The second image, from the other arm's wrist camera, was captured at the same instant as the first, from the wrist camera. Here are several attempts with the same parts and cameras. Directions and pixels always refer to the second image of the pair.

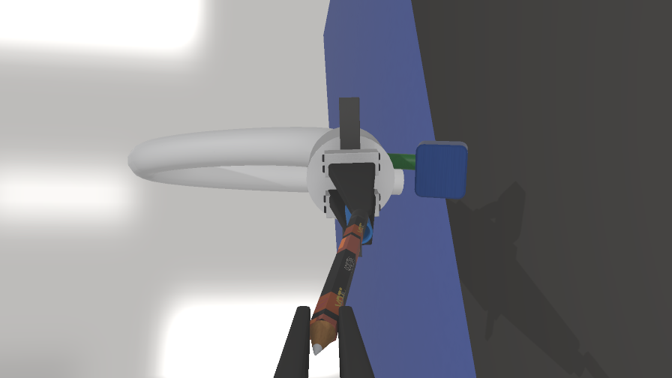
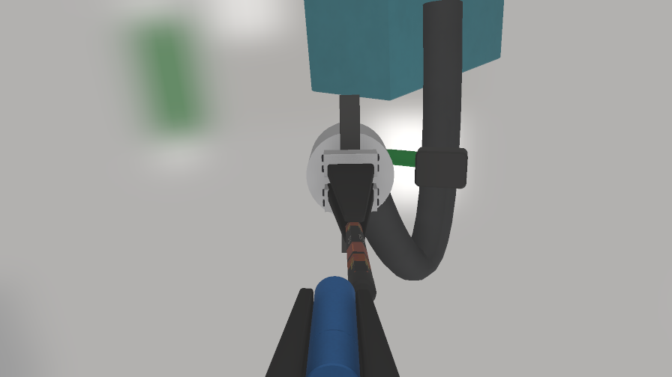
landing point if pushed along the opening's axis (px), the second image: x=362, y=295
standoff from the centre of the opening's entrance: 0.9 mm

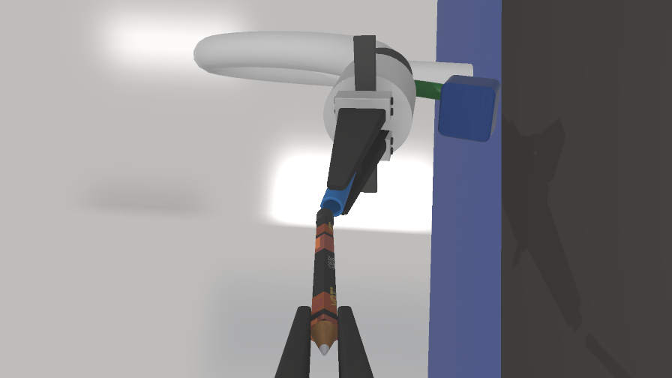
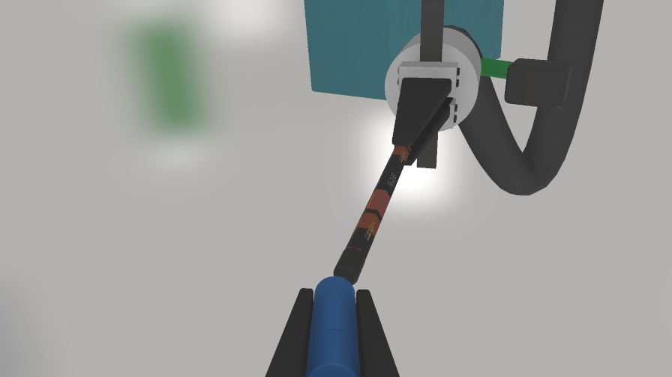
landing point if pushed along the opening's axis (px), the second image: x=345, y=296
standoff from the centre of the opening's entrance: 13.5 mm

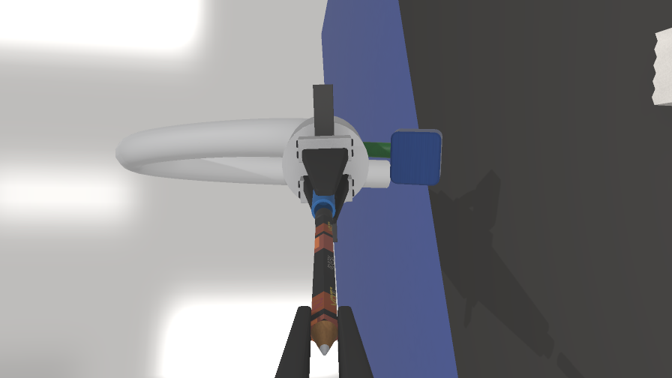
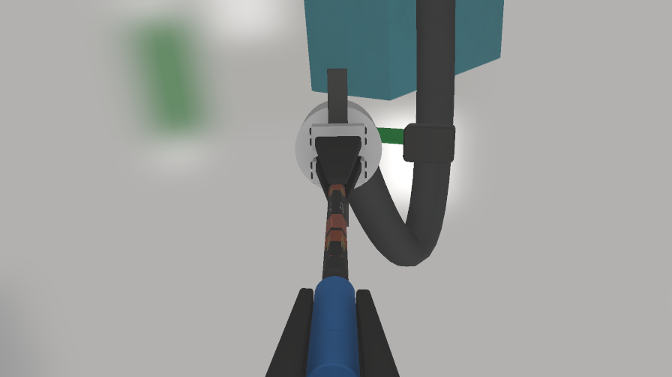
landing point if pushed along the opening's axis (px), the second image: x=335, y=293
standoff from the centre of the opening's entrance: 8.5 mm

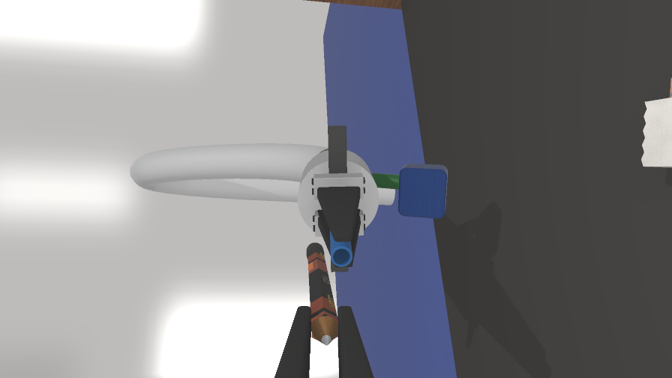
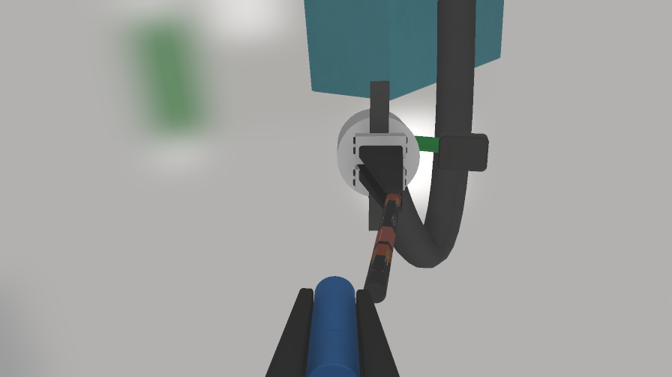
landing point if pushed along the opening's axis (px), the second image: x=380, y=335
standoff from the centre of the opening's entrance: 28.1 mm

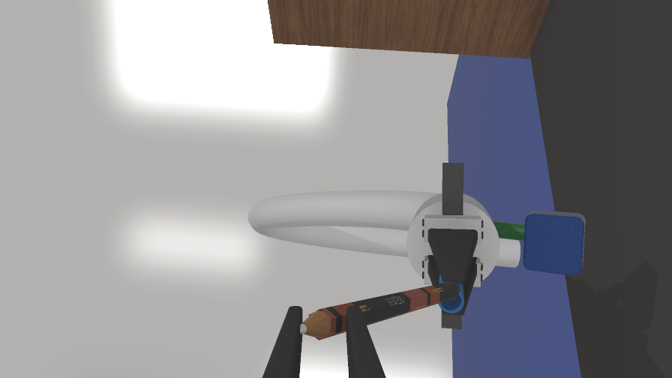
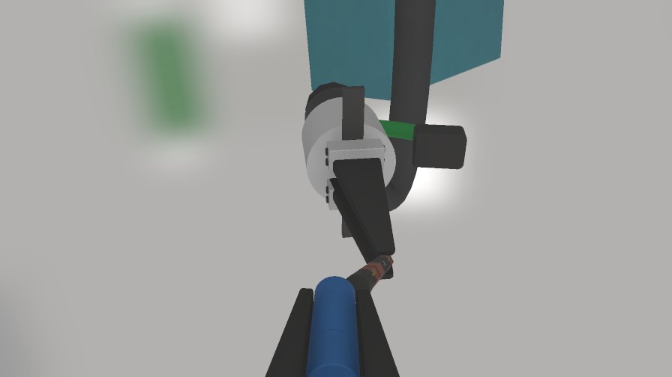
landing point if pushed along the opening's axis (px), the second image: x=355, y=294
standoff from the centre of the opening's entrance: 4.1 mm

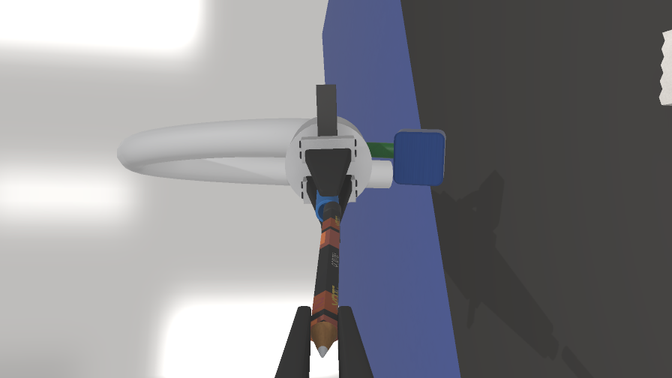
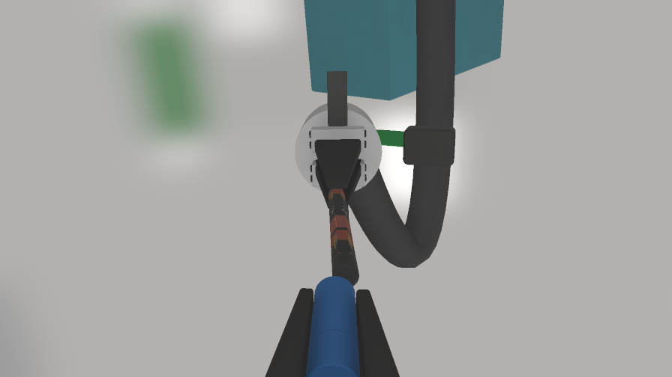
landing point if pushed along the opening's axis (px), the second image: x=346, y=286
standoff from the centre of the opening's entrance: 6.7 mm
